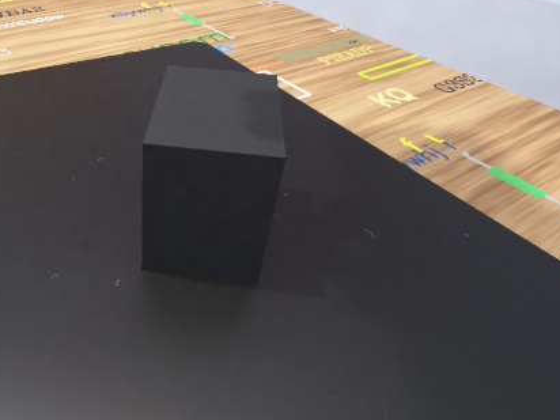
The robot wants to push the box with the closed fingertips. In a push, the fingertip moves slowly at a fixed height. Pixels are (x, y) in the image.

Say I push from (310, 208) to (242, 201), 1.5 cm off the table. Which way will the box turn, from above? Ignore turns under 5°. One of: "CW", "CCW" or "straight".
straight
